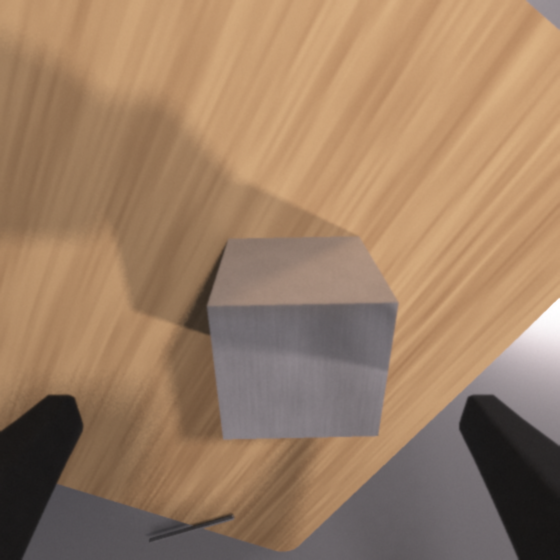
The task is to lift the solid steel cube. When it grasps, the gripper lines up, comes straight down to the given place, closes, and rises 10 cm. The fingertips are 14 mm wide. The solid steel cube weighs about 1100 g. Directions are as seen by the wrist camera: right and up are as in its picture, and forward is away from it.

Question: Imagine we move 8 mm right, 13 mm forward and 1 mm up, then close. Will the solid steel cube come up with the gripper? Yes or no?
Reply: No
